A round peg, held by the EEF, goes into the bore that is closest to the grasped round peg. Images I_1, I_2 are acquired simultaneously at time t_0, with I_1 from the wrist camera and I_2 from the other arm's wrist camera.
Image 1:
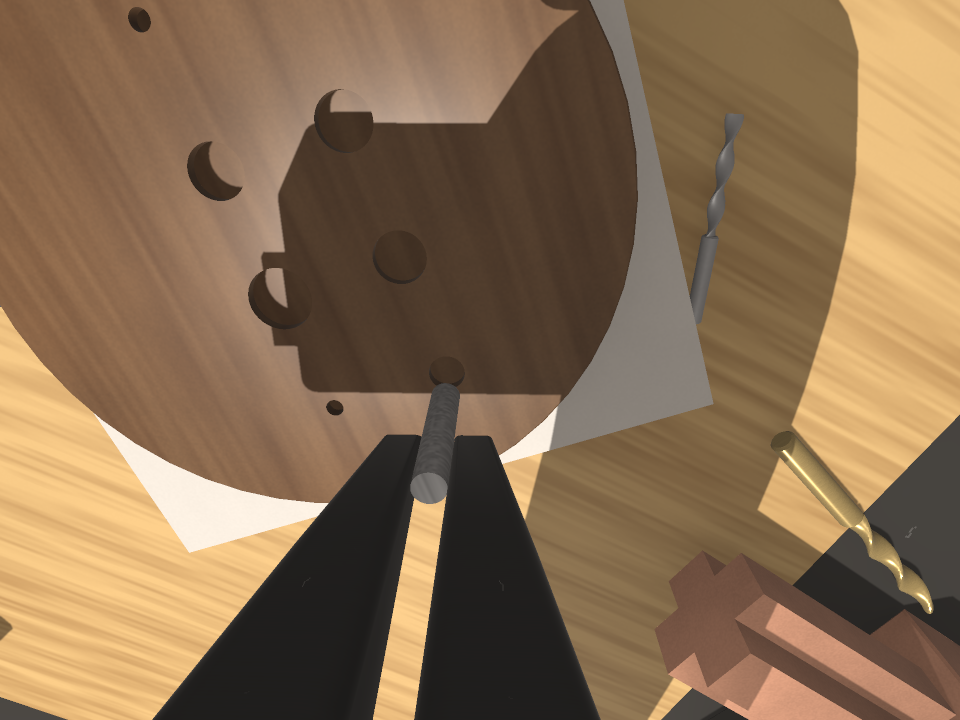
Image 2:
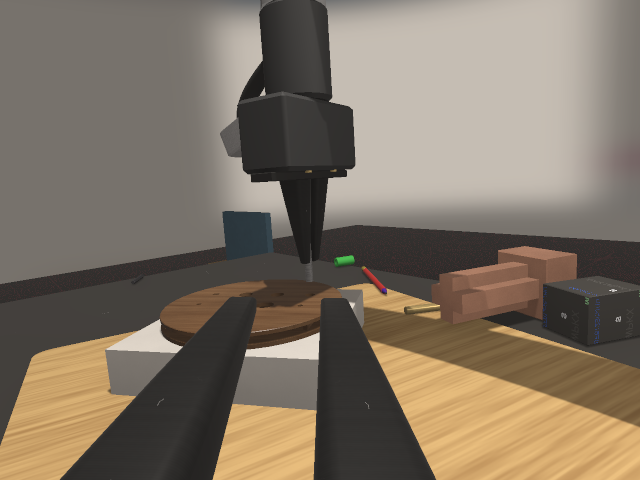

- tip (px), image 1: [445, 396]
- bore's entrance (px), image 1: [446, 372]
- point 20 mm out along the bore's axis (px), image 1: [438, 416]
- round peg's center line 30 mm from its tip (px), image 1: [430, 481]
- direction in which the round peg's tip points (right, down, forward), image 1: [0.02, -0.39, 0.92]
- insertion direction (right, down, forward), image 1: [0.02, -0.39, 0.92]
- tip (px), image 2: [309, 281]
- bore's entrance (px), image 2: [309, 294]
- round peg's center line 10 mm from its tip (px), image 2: [308, 269]
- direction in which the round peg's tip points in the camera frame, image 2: [0.06, 0.99, 0.15]
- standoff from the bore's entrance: 11.1 mm
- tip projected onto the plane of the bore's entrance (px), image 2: [310, 294]
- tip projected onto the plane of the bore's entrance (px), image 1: [449, 373]
